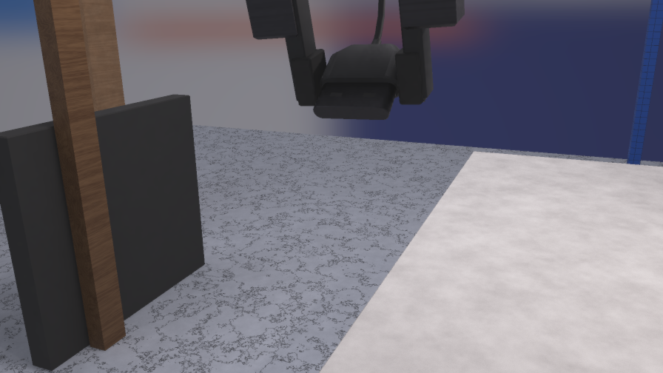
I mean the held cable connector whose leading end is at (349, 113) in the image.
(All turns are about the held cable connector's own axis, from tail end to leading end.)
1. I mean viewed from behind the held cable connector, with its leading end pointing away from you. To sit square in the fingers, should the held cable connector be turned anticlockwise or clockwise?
clockwise
